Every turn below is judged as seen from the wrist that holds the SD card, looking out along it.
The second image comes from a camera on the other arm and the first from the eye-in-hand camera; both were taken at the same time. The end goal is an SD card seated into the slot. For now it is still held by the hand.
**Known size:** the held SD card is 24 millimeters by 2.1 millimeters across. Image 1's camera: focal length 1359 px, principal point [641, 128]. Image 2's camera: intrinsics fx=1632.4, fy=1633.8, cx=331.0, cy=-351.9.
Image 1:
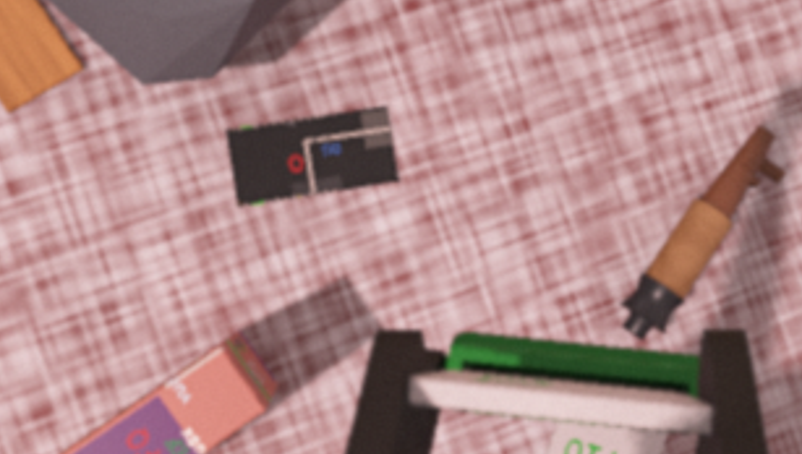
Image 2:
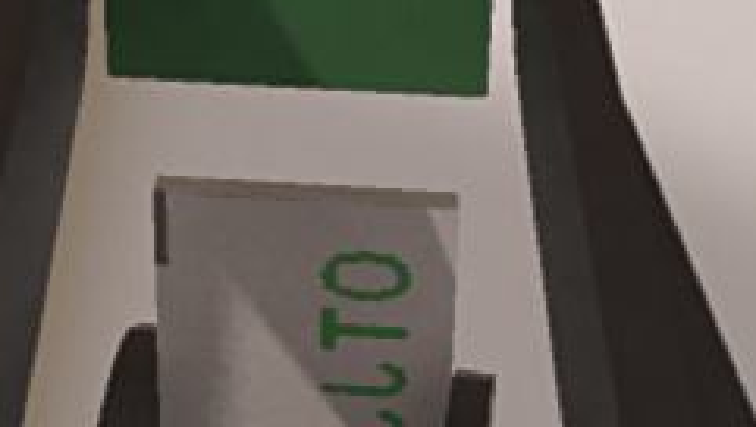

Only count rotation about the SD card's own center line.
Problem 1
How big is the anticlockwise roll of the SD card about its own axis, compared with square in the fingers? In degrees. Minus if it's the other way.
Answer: -6
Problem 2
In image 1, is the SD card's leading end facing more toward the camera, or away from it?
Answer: Away
